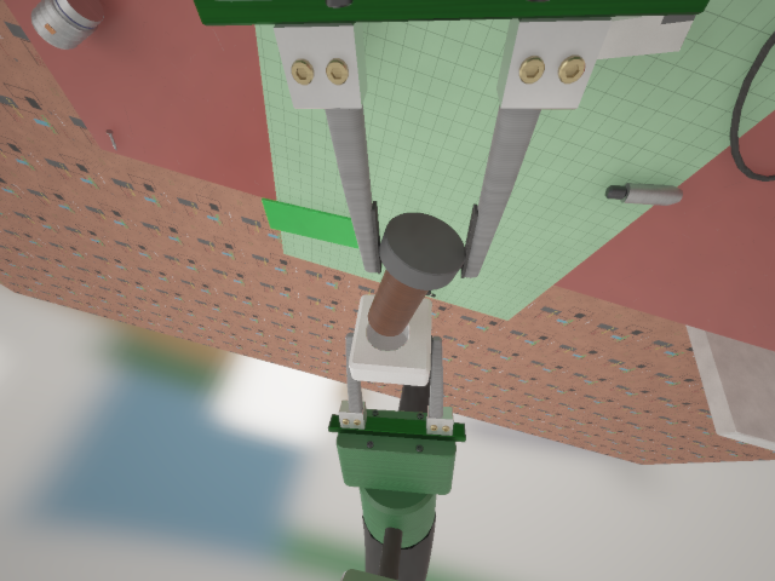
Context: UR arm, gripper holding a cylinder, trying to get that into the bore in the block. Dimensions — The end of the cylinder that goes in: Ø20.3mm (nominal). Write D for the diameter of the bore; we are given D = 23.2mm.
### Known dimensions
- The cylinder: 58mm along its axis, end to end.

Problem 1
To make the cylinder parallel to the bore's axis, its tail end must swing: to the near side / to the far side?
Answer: far side

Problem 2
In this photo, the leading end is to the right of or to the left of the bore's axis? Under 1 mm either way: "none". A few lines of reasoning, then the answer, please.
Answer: Leading end at (386, 319), bore at (387, 331)
Gap along the axis ≈ 15.0 mm
Pushed straight in, it lands at (387, 334)
Its miss has a component of 0.5 px left
Scale that way ≈ 1.84 px/mm
Offset = 0.5 / 1.84 = 0.3 mm
Answer: none

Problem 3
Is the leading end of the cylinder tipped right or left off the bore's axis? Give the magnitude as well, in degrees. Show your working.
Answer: Leading end at (386, 319)
50 mm back along its center line: (419, 254)
If it were straight, that would be at (383, 249)
The difference has a component of 36.2 px right
At about 2.59 px/mm, that's 36.2 / 2.59 = 14.0 mm
Its tail end leans asin(14.0 / 50) = 16° that way, so its leading end points left
Answer: left, 16°

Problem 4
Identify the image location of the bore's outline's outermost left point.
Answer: (366, 332)

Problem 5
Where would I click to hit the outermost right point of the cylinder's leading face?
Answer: (403, 321)

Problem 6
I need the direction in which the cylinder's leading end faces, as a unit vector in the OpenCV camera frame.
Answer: [-0.26, 0.57, 0.78]

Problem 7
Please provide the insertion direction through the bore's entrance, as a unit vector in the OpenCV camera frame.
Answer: [0.02, 0.61, 0.79]

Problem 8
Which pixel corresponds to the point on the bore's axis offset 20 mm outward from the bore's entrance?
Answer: (386, 310)

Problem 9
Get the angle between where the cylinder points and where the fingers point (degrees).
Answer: 17°

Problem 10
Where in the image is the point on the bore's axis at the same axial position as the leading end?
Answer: (387, 316)

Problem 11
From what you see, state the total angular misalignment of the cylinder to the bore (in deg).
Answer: 16°
